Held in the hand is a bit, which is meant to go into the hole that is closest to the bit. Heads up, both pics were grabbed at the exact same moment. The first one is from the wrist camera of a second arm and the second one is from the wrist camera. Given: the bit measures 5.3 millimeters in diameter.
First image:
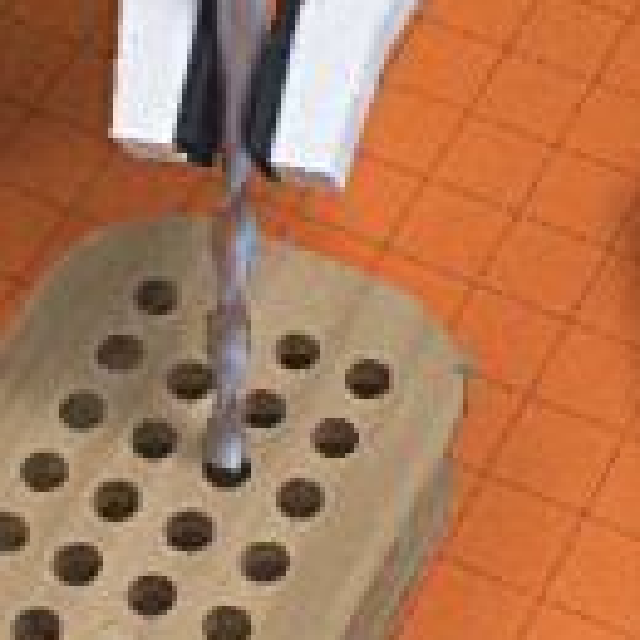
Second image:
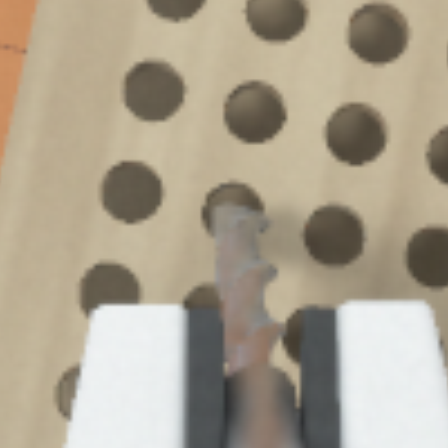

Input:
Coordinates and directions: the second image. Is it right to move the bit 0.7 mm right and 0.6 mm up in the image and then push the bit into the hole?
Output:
No. That move goes the wrong way. Tilt the bit's rear end 2 degrees left and 24 degrees up in the image, pivoting on its bottom. Shift the bit 0.7 mm left and 0.6 mm up in the image. Then slide it straight in.
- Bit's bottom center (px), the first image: (221, 460)
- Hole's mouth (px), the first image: (226, 469)
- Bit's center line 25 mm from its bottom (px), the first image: (230, 268)
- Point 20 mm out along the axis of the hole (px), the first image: (223, 367)
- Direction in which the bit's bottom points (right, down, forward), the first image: [-0.06, 0.83, 0.56]
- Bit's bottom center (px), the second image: (240, 218)
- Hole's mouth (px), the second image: (233, 213)
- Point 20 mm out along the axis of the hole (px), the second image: (229, 189)
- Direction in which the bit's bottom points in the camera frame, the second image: [-0.05, -0.36, 0.93]
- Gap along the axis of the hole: 0.8 mm
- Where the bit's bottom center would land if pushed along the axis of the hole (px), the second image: (240, 219)
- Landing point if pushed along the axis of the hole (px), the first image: (222, 464)
